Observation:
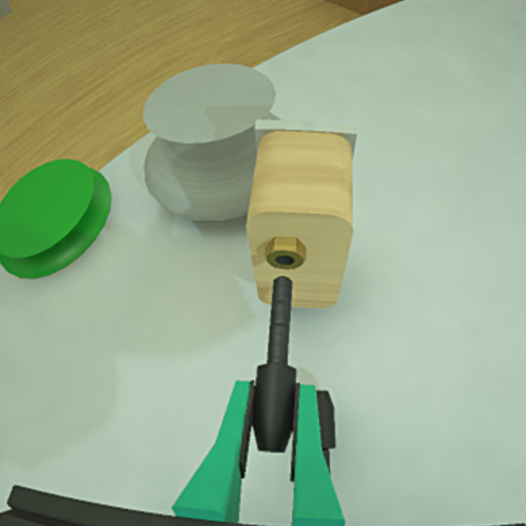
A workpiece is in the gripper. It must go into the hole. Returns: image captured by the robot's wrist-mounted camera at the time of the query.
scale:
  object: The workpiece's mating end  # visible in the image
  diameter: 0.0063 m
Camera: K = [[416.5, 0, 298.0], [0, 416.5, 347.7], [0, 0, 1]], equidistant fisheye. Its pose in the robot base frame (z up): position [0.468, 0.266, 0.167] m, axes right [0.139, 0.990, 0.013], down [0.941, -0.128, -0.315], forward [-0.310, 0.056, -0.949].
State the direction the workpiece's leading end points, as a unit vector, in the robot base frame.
[-0.98, 0.19, 0.00]
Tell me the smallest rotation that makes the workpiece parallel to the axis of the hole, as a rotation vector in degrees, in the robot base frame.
[0, 0, 0]
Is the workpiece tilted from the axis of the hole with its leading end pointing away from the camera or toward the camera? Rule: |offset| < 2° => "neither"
neither
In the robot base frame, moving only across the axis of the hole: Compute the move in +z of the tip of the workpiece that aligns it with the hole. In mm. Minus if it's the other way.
-0.1
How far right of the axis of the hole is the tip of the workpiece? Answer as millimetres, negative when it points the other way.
-0.1
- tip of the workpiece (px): [283, 279]
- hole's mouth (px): [284, 260]
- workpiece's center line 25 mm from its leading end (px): [277, 353]
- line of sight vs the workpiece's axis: 62.2°
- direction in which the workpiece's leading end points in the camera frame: [0.05, -0.95, 0.32]
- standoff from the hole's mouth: 7.2 mm
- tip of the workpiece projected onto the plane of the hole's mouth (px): [284, 260]
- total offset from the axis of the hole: 0.1 mm
